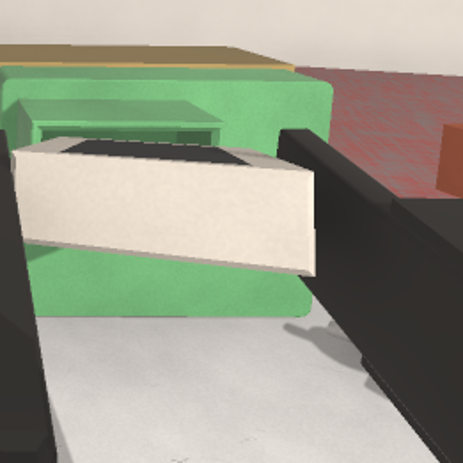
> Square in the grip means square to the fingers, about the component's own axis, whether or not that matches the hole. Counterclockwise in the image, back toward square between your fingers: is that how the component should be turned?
Yes
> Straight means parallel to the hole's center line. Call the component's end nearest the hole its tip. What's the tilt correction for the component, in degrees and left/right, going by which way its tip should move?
19.3° left
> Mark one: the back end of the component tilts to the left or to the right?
left
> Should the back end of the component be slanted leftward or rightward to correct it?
It should be slanted rightward.
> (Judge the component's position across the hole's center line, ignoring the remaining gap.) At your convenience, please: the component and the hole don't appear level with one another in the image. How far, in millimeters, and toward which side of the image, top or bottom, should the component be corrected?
Toward the bottom, 2.7 mm
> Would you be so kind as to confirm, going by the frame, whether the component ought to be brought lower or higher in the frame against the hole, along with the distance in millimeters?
Lower, 2.7 mm
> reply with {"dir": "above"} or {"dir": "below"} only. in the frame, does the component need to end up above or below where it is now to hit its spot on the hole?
{"dir": "below"}
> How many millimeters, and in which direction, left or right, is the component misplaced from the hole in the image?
0.9 mm, right
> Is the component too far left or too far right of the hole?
right
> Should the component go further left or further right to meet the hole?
left
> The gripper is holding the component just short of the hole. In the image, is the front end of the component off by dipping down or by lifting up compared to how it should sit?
down
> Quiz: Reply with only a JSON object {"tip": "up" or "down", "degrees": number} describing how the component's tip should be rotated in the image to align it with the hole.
{"tip": "up", "degrees": 13.2}
